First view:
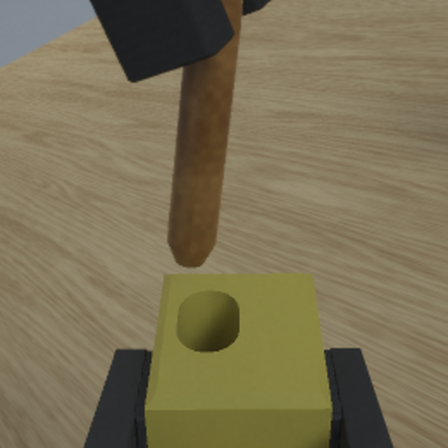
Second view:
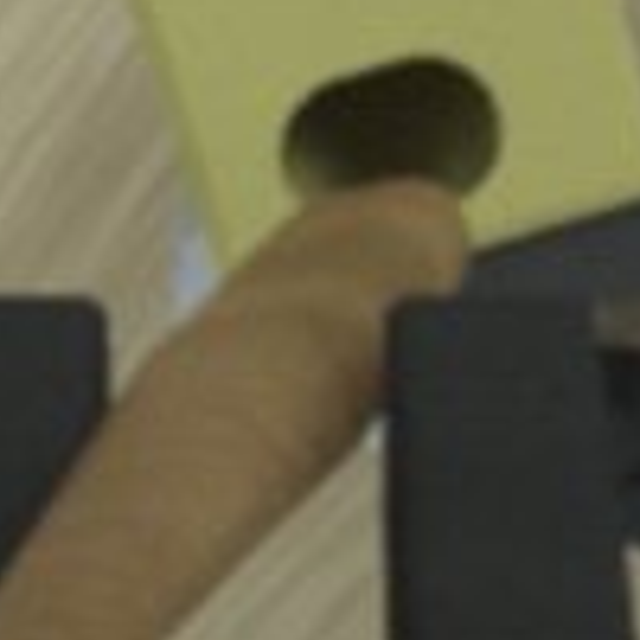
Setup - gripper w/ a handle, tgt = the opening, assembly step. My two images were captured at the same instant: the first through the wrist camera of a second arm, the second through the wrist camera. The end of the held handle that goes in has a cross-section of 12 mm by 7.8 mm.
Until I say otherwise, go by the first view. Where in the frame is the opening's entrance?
(208, 319)
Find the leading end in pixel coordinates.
(190, 257)
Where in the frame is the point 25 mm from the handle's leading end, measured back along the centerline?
(205, 109)
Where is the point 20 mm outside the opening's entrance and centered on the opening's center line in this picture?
(205, 221)
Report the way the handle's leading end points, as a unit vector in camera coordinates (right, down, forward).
[-0.12, 0.95, 0.29]
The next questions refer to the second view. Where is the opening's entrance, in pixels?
(391, 143)
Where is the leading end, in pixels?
(383, 238)
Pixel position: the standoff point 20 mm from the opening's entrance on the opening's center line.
(414, 219)
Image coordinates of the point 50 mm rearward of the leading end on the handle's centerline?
(195, 471)
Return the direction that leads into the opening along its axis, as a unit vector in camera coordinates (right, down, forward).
[-0.03, -0.20, 0.98]
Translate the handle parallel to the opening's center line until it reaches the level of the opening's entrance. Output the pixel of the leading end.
(371, 194)
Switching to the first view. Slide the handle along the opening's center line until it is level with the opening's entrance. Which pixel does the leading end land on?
(192, 310)
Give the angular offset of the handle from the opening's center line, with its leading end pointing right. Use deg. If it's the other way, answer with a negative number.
-7
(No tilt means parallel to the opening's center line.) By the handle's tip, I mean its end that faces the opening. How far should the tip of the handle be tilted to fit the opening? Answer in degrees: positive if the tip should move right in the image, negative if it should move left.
+7°
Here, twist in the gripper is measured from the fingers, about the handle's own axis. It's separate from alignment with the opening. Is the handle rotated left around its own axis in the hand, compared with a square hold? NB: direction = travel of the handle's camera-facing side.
No
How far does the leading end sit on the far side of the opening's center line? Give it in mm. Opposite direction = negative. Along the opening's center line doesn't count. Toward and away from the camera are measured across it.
2.4
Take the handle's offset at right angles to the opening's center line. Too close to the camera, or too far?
Too far.
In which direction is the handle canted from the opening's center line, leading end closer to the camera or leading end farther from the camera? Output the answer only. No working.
Closer
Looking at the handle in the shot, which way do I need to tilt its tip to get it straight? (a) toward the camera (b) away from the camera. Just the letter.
b
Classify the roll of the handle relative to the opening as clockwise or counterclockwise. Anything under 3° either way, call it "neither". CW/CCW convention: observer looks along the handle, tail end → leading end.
neither
